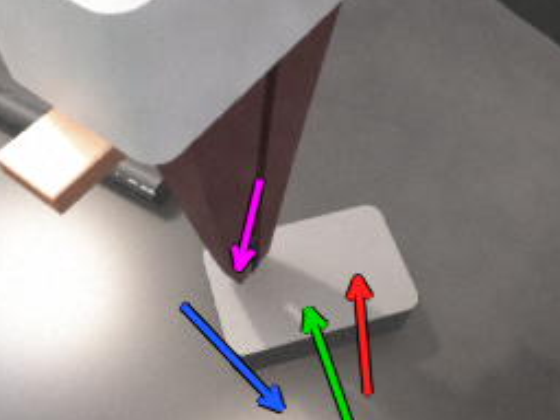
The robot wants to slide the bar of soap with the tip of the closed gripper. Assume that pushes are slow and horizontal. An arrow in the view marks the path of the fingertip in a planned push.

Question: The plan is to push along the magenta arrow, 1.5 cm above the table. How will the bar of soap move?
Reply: It slides, and turns counterclockwise by about 20° (seen from above).

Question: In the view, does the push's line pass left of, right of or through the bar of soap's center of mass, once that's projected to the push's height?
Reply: Left of it

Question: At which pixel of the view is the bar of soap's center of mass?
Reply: (306, 287)

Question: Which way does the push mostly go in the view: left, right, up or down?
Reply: down

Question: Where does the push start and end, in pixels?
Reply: From (259, 181) to (239, 267)
